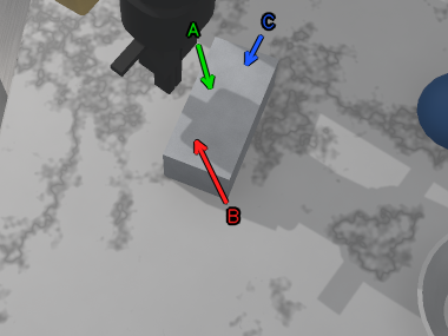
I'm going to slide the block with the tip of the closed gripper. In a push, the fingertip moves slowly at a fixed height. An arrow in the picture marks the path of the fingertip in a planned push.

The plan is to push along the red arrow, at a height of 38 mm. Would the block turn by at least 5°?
Yes
